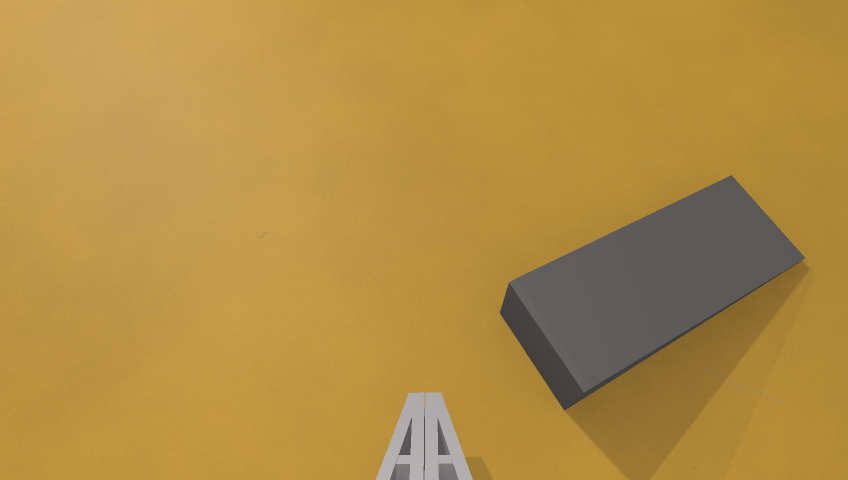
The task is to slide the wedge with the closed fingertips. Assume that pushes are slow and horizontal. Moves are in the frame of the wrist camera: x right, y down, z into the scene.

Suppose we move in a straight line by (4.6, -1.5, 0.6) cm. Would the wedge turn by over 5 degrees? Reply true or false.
true

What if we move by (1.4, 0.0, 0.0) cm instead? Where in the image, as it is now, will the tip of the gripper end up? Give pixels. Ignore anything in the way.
(486, 415)
